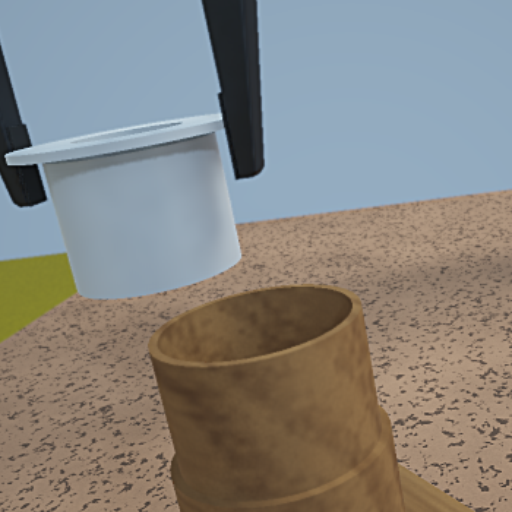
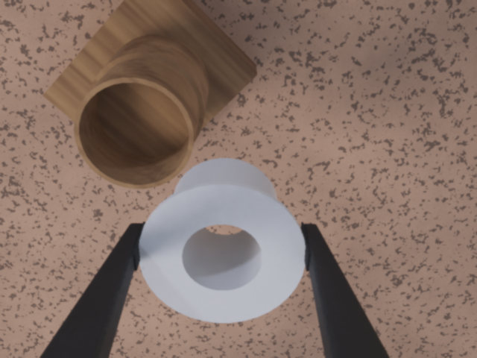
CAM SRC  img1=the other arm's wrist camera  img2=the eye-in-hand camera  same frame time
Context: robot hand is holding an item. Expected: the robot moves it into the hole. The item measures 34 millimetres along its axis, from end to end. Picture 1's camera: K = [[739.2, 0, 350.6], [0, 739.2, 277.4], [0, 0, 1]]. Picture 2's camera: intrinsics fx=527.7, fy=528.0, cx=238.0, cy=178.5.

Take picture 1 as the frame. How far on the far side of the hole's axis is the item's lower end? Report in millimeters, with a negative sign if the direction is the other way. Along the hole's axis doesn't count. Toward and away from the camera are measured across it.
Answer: +38
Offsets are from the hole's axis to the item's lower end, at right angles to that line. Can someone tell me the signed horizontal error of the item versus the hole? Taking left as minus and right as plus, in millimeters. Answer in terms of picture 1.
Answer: -18 mm
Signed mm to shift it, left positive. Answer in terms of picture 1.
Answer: -18 mm
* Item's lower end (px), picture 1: (161, 271)
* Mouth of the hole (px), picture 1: (255, 320)
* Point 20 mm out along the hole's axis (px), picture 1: (235, 225)
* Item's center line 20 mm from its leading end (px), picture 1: (141, 191)
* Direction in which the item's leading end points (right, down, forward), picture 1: [0.16, 0.95, 0.28]
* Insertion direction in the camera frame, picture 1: [0.16, 0.94, 0.29]
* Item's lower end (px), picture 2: (225, 205)
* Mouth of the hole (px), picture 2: (134, 136)
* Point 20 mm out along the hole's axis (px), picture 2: (123, 158)
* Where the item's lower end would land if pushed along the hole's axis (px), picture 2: (225, 199)
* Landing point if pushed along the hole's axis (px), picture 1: (166, 290)
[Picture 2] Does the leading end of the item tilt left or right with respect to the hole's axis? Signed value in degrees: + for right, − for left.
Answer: -0.1
